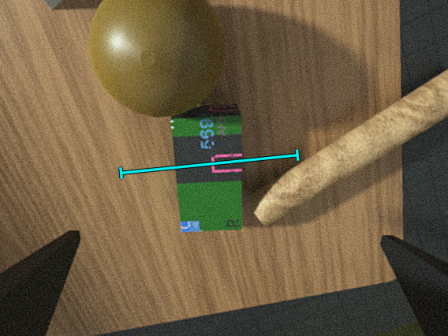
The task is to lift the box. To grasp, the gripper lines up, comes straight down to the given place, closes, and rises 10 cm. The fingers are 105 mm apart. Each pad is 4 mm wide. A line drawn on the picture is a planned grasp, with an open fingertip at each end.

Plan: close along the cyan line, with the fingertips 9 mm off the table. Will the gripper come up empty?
No.
